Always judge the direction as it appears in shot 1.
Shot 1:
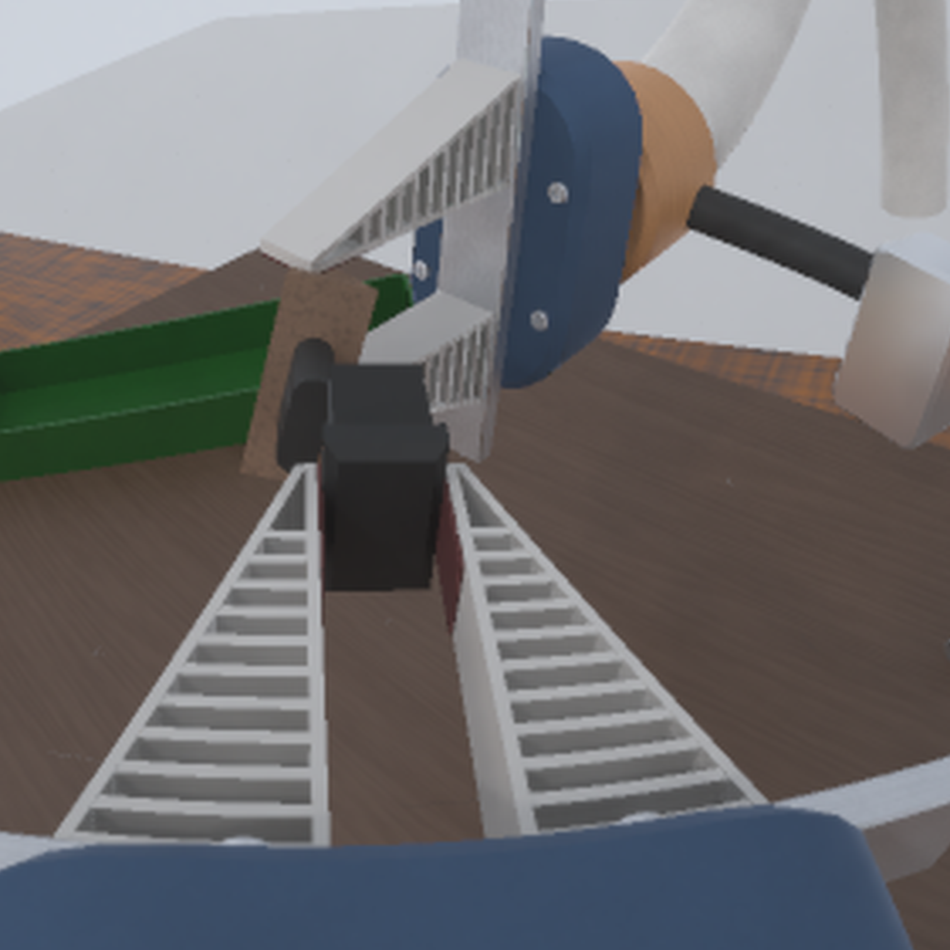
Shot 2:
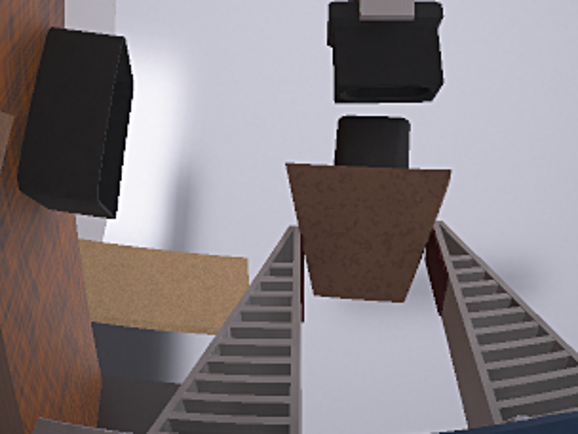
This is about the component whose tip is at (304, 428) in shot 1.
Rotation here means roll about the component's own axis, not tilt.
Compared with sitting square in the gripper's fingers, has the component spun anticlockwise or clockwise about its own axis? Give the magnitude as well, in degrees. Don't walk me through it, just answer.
Clockwise, 11 deg
